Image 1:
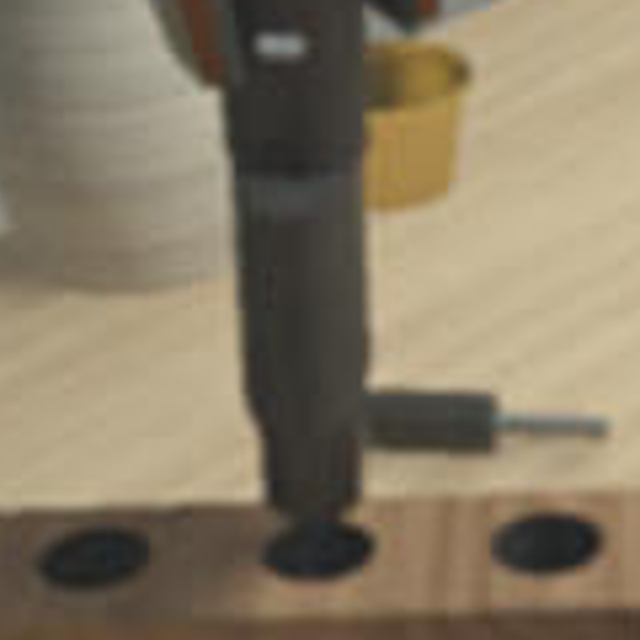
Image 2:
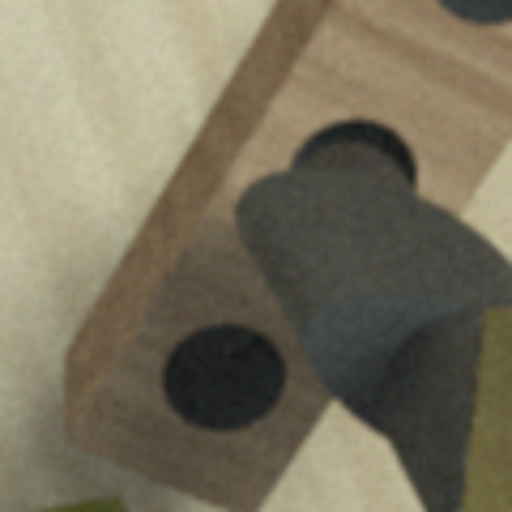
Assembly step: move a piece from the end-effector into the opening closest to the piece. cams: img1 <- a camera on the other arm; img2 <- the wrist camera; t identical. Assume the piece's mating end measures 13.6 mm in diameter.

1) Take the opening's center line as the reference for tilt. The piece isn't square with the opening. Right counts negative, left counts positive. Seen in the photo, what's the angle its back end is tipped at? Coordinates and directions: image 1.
-4.7°

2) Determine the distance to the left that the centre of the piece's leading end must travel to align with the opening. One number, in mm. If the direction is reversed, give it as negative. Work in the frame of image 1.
0.4

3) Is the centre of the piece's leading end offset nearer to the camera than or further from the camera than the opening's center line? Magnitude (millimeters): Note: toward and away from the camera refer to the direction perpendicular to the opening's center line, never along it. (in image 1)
Further, 2.2 mm

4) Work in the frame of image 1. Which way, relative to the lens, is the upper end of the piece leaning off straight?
Toward the lens

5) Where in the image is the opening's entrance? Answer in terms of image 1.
[319, 550]

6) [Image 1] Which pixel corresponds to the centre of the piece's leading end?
[313, 493]

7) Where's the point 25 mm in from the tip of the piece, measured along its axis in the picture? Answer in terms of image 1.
[305, 324]

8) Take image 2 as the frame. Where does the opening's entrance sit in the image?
[352, 179]

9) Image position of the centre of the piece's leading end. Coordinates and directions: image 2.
[345, 197]

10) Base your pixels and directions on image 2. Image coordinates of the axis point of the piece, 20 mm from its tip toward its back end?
[389, 267]

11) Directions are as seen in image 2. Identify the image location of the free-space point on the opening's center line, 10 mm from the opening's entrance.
[365, 215]

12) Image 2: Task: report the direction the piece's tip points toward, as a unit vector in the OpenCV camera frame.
[-0.16, -0.39, 0.91]

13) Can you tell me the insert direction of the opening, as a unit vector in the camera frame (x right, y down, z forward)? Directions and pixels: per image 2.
[-0.08, -0.44, 0.89]

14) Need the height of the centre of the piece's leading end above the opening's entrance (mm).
7.4 mm

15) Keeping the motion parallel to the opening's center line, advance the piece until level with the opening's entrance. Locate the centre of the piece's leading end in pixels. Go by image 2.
[336, 171]

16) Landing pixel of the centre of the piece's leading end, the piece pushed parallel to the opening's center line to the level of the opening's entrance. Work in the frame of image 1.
[320, 541]

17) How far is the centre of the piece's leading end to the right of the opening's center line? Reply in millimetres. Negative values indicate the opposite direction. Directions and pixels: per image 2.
-1.5
